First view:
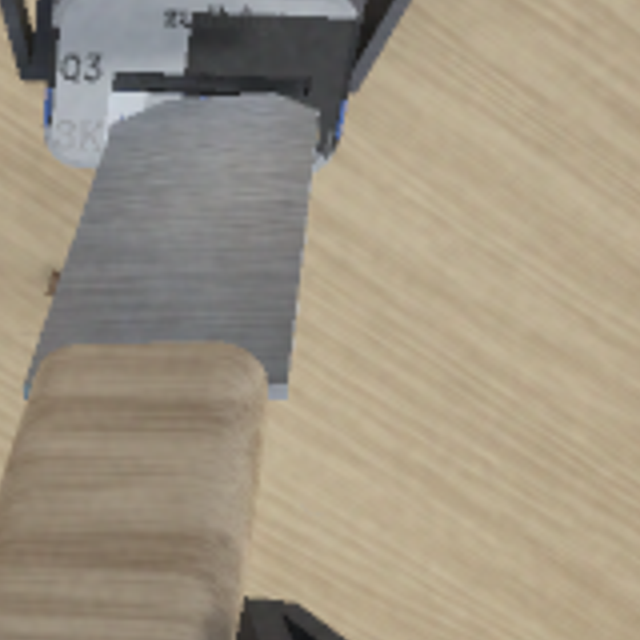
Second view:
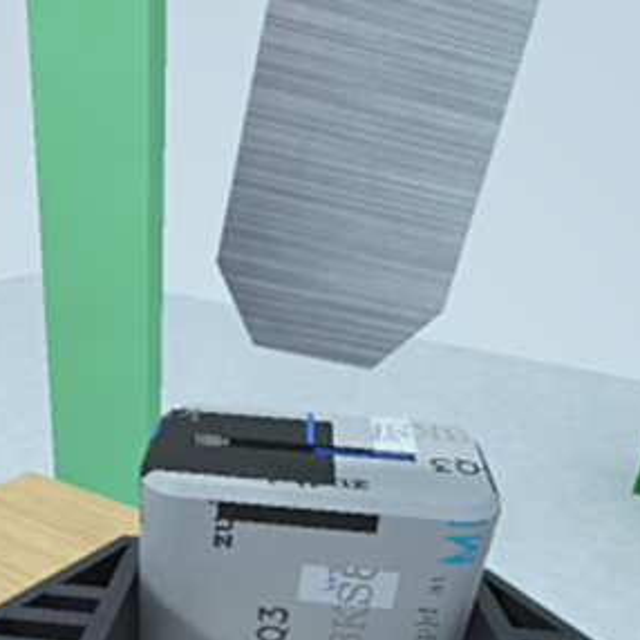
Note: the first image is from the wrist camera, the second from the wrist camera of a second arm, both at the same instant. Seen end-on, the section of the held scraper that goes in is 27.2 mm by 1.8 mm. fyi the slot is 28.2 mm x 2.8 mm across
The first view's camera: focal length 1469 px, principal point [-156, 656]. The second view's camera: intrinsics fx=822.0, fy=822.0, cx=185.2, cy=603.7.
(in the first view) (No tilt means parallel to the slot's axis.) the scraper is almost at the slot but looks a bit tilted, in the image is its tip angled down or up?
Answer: its tip is angled up.
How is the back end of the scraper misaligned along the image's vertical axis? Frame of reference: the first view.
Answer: Tilted down
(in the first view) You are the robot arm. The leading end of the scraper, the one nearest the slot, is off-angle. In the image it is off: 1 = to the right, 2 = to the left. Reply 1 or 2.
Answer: 1
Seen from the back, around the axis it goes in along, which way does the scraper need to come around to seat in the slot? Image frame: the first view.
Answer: Clockwise
